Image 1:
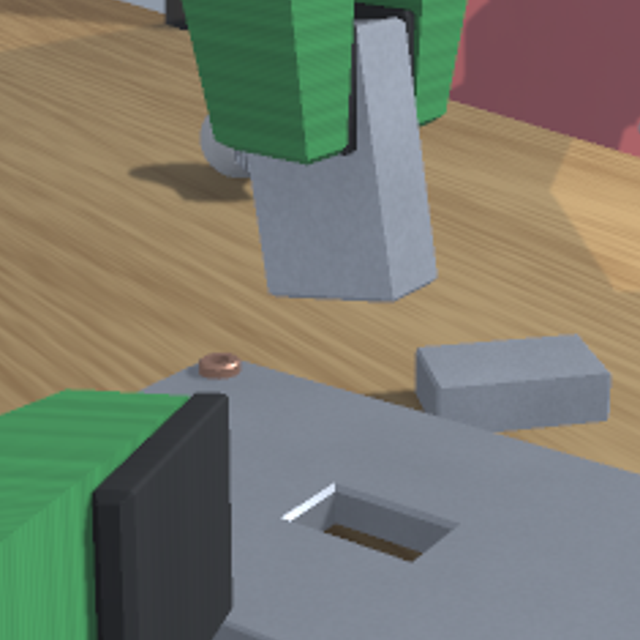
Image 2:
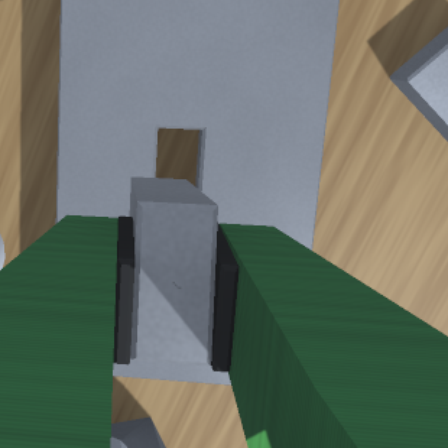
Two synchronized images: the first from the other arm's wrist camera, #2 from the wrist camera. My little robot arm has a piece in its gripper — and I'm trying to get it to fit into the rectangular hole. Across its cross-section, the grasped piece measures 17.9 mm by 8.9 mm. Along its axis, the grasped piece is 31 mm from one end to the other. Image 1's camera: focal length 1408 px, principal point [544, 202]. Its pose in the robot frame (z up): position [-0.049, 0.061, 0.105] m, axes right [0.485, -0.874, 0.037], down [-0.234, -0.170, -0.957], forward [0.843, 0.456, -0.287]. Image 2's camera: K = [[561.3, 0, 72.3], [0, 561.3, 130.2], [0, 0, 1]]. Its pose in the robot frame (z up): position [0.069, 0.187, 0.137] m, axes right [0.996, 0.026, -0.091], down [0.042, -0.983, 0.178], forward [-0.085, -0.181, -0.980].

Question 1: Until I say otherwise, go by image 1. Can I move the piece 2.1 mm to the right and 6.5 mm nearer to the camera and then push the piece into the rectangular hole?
Not yet. That move goes the wrong way. Swing the piece's back end 8° to the right and 6° nearer to the camera, pivoting on its leading end. Move the piece 2.1 mm to the right and 6.5 mm further from the camera. Then push it straight in.
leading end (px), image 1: [353, 290]
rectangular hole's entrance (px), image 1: [371, 520]
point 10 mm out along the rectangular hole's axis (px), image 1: [371, 449]
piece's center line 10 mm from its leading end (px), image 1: [341, 206]
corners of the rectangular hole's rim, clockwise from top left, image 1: [289, 516], [335, 486], [453, 524], [410, 558]
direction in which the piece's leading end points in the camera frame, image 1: [0.11, 0.97, 0.20]
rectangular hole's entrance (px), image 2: [177, 170]
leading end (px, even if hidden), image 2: [155, 232]
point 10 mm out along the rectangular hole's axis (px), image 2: [182, 182]
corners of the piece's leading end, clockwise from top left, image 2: [134, 180], [181, 182], [177, 284], [130, 281]
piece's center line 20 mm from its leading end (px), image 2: [166, 261]
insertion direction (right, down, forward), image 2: [0.09, -0.18, 0.98]
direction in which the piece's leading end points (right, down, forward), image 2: [0.08, -0.01, 1.00]
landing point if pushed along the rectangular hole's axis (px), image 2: [147, 178]
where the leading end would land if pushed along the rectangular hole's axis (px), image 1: [353, 548]

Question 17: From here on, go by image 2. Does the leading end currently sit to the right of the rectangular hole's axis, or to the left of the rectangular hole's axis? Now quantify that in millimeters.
left, 6.9 mm

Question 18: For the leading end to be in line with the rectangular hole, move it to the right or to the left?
right
